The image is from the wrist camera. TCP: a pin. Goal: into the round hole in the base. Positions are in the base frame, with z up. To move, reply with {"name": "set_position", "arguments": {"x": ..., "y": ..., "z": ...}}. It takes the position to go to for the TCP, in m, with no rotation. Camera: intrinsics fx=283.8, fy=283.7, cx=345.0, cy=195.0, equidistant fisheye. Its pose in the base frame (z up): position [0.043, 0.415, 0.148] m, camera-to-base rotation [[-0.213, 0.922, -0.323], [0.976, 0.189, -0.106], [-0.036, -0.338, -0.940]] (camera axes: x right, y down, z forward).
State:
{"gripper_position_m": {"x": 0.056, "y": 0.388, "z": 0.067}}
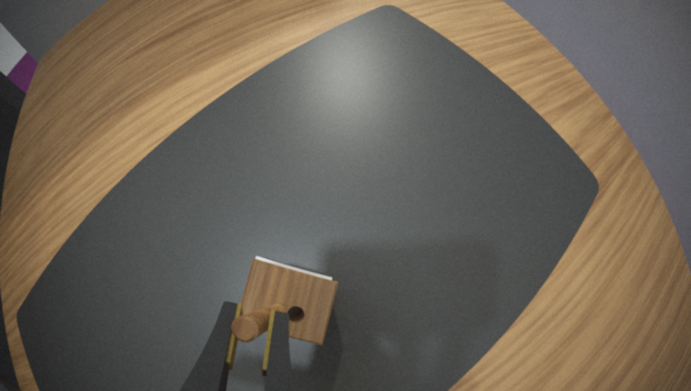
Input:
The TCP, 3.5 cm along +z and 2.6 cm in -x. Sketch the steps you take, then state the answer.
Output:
Now at {"x": 0.056, "y": 0.388, "z": 0.067}
Move by {"x": -0.026, "y": 0.000, "z": 0.035}
x: 0.056 - 0.026 = 0.030
y: 0.388 + 0.000 = 0.388
z: 0.067 + 0.035 = 0.102
=> {"name": "set_position", "arguments": {"x": 0.030, "y": 0.388, "z": 0.102}}
